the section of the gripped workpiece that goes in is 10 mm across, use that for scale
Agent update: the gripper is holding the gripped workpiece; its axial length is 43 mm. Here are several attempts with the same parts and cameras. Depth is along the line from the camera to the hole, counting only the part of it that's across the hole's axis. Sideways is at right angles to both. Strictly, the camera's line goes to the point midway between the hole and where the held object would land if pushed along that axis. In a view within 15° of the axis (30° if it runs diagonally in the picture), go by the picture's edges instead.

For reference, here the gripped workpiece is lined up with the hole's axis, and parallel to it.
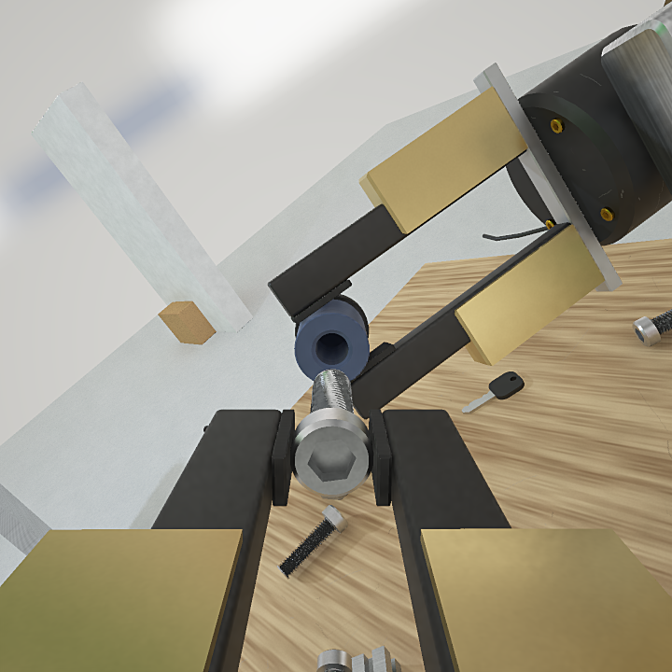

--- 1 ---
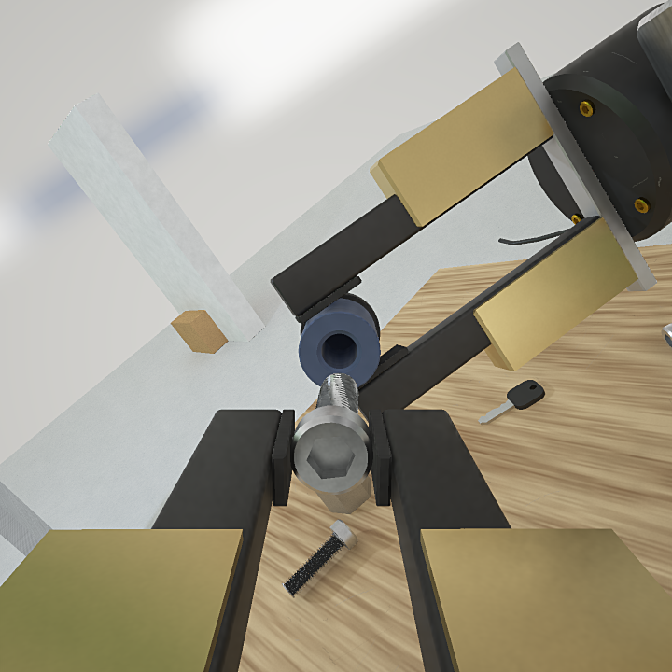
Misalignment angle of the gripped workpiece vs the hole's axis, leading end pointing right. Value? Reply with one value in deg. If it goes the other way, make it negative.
2
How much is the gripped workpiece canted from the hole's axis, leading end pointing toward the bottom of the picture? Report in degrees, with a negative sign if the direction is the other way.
1
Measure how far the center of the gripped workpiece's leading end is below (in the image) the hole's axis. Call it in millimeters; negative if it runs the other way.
5
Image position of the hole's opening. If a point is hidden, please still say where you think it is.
(339, 352)

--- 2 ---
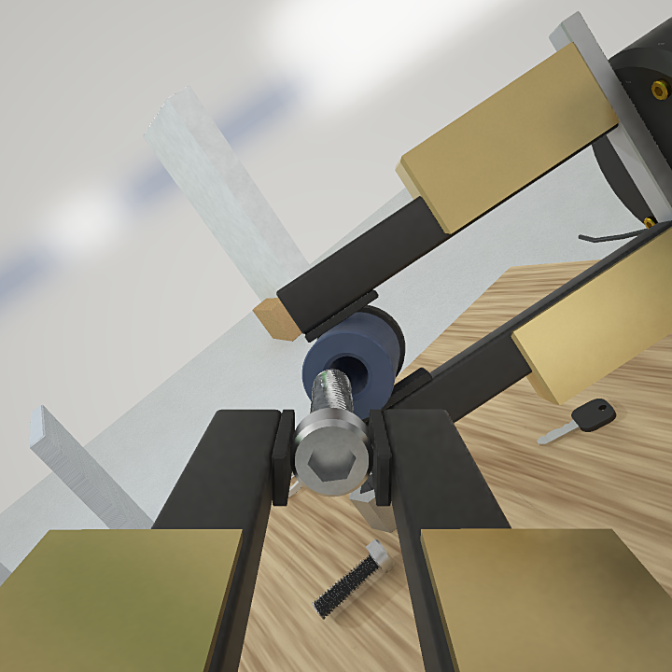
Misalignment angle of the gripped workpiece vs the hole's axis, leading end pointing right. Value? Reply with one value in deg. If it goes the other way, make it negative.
-9
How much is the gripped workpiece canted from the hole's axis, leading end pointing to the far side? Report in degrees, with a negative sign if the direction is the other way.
4
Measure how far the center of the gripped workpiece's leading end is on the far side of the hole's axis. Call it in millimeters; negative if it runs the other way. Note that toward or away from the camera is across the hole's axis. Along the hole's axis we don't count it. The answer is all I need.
3
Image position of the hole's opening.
(347, 377)

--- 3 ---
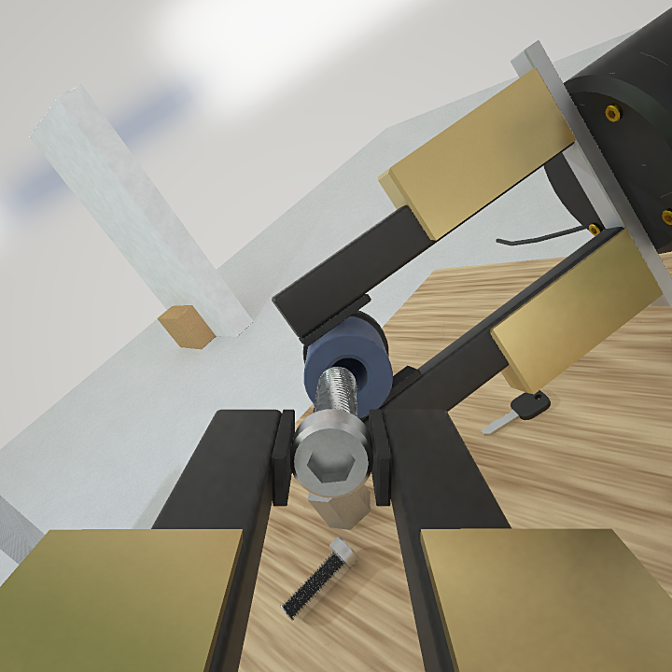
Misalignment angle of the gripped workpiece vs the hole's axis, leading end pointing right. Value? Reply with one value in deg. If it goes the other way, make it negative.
2
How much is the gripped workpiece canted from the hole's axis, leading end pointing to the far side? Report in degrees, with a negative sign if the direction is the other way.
-2
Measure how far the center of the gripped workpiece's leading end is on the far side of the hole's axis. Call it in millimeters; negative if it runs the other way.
-1
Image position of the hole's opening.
(348, 378)

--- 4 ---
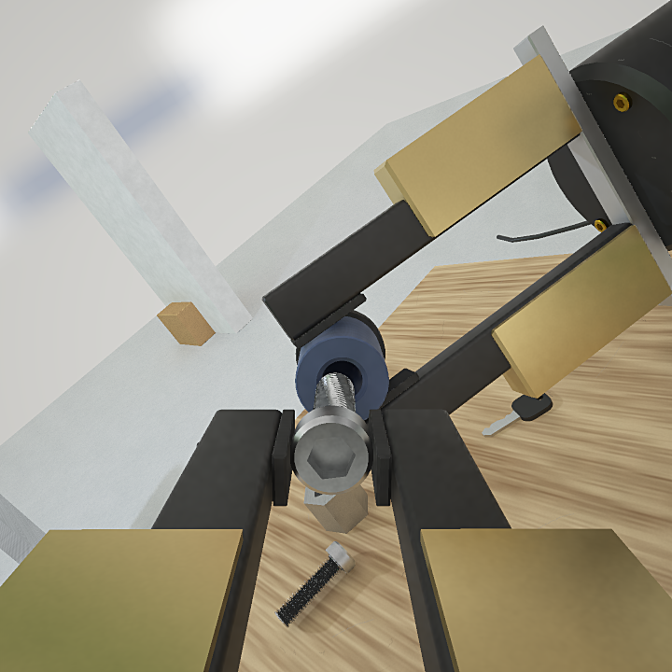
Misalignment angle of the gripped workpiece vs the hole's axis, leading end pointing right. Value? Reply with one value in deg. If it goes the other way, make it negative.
1
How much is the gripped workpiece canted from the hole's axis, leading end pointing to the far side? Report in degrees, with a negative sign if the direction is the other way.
2
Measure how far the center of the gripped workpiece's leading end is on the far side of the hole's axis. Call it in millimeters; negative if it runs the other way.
2
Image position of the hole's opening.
(342, 382)

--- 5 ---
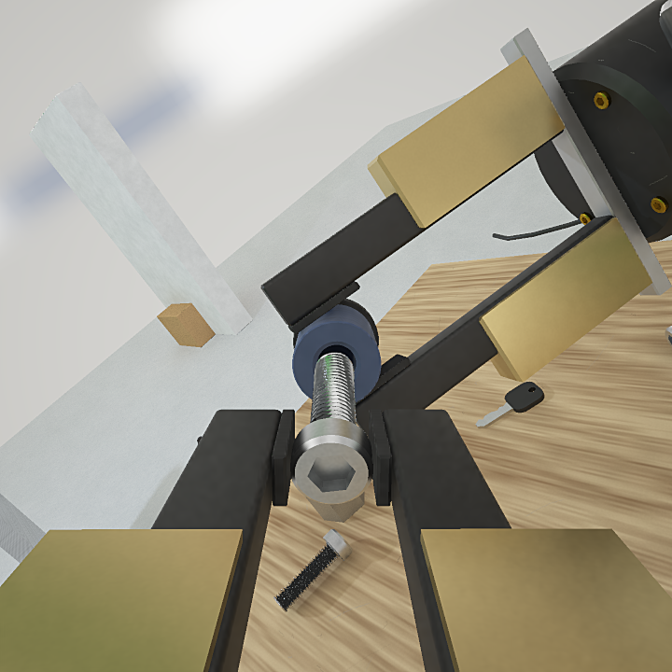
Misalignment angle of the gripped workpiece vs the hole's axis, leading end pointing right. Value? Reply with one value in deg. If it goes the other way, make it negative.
1
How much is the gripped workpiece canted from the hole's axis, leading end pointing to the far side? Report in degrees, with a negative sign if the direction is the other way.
-10
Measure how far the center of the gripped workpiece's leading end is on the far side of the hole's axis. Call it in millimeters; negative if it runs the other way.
-2
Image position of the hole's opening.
(336, 365)

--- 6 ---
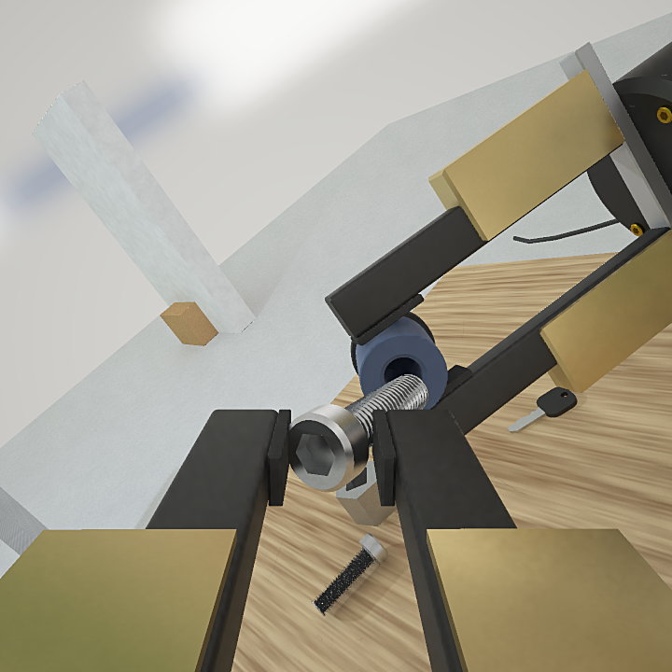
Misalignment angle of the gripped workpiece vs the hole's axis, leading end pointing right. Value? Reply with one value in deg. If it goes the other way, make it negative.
29
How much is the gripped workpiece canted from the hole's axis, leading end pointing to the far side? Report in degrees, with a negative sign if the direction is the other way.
14
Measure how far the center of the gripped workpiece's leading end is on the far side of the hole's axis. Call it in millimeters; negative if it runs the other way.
0
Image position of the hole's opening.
(403, 377)

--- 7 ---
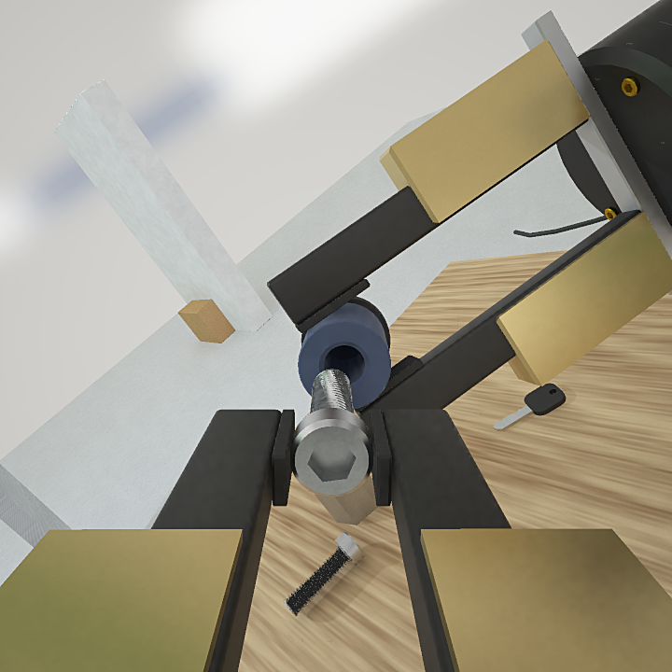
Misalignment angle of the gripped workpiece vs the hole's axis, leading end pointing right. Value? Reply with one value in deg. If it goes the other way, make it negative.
-2
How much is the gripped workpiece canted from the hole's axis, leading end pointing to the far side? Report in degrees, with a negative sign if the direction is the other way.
0
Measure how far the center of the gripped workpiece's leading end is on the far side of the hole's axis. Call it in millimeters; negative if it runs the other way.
5
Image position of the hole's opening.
(344, 366)
